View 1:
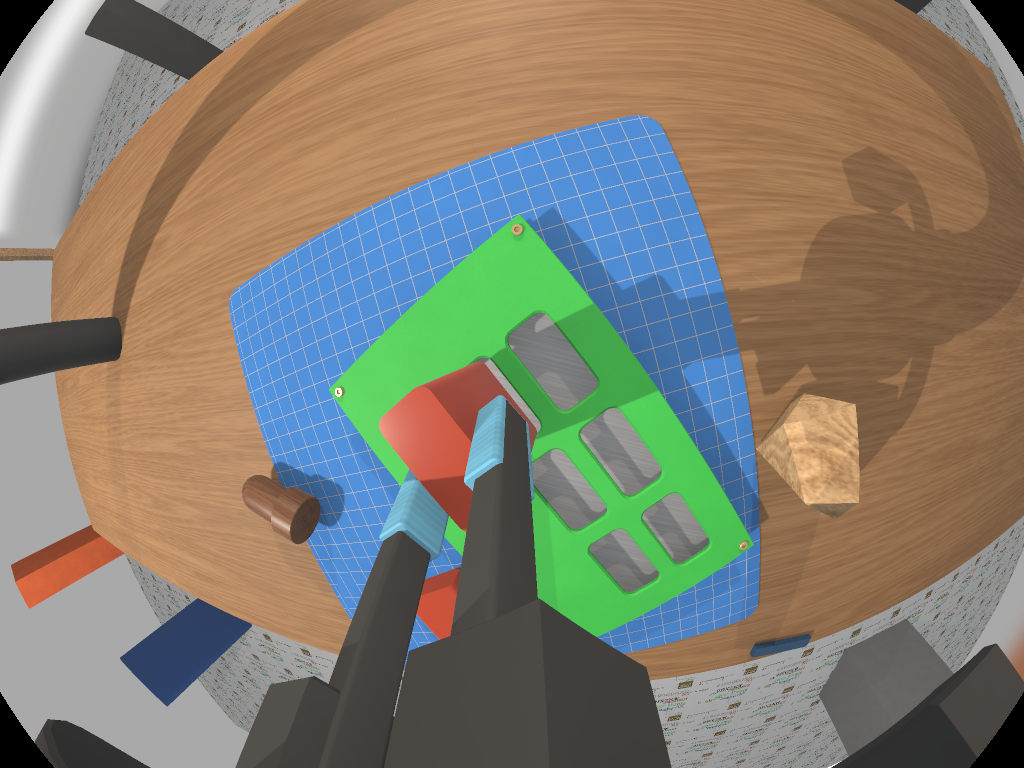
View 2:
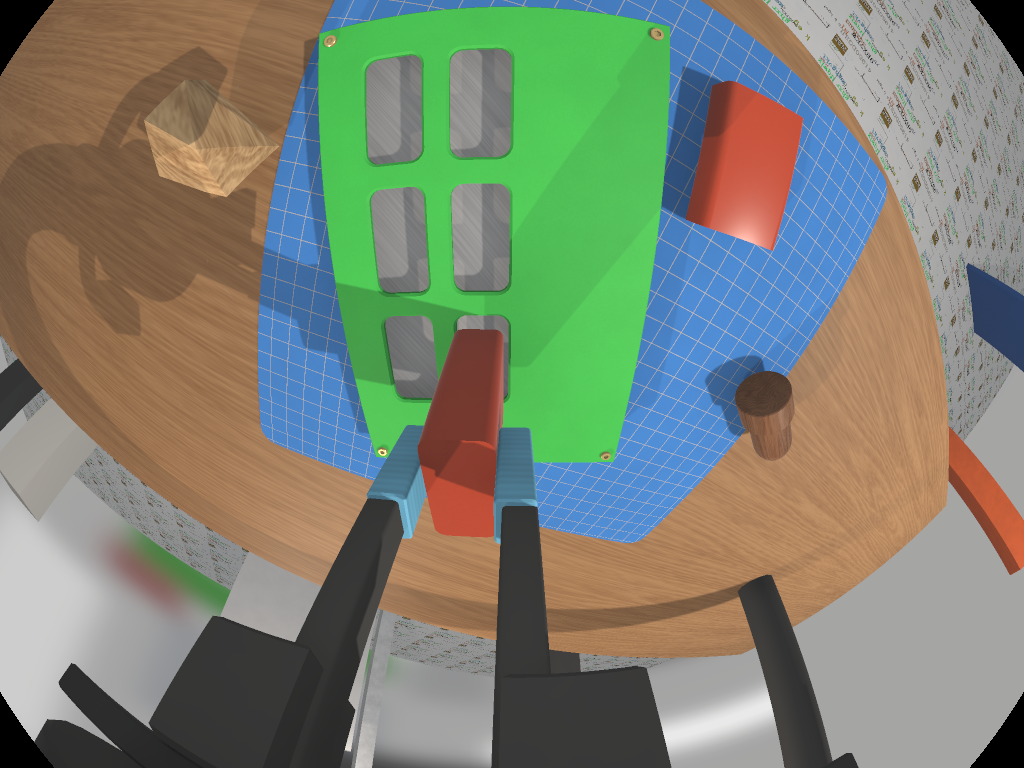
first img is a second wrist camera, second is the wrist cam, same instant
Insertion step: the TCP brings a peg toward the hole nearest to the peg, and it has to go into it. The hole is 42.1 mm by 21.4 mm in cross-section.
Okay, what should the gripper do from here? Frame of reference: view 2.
It's lined up and straight, so push it straight in.
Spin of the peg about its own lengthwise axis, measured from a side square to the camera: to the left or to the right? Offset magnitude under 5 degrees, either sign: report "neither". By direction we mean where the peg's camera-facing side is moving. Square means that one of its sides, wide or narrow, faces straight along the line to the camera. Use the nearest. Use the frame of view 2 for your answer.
Left
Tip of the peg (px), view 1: (492, 409)
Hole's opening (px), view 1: (496, 405)
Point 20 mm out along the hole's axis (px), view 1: (486, 416)
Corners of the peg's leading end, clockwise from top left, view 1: (446, 385), (480, 357), (540, 433), (505, 459)
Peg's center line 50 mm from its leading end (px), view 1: (459, 448)
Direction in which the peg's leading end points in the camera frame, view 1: [0.15, -0.16, 0.98]
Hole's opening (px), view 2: (483, 362)
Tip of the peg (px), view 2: (479, 374)
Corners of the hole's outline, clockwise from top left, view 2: (455, 316), (508, 316), (508, 402), (461, 402)
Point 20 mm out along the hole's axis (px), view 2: (479, 388)
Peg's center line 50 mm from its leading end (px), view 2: (466, 463)
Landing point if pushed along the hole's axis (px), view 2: (481, 362)
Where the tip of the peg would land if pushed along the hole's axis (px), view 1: (497, 404)
